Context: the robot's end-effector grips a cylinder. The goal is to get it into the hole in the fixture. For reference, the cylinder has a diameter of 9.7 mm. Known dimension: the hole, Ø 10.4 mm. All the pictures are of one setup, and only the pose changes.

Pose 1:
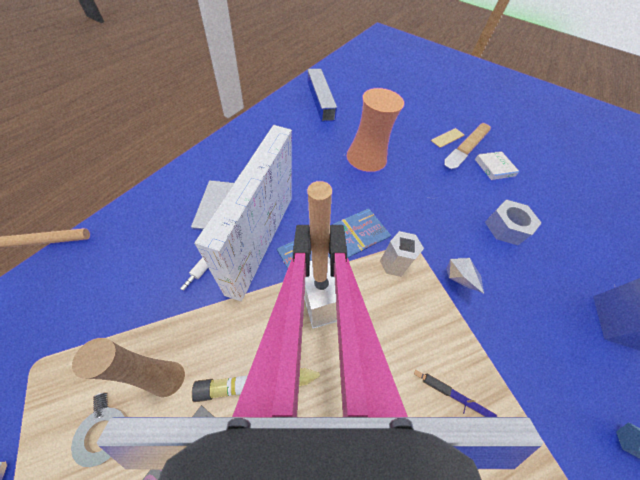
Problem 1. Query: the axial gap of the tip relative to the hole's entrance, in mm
10.2 mm

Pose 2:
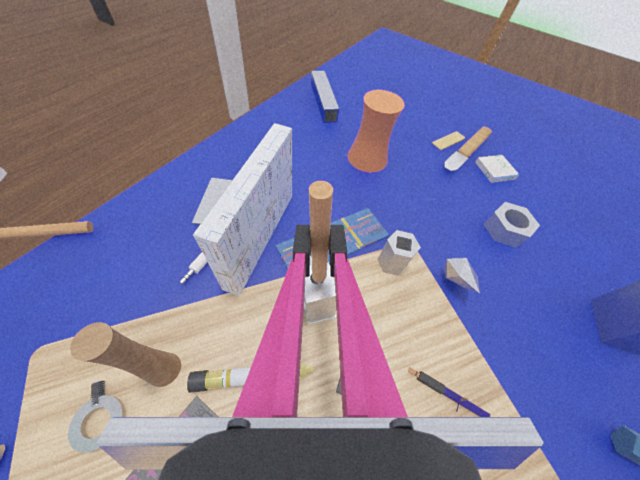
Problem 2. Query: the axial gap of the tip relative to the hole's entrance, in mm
11.0 mm

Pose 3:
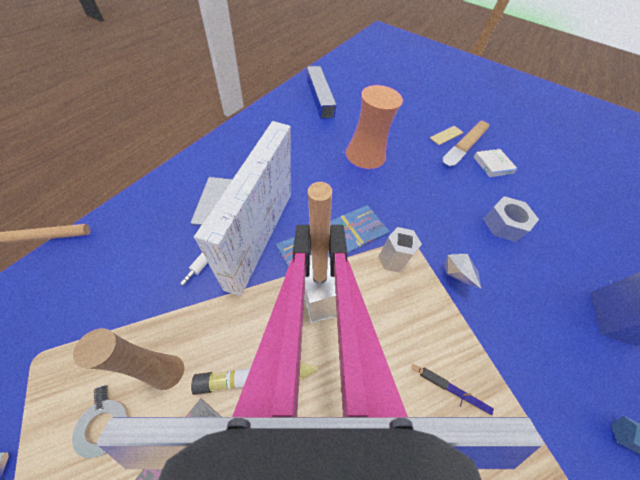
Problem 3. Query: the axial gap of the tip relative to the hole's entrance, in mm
9.8 mm
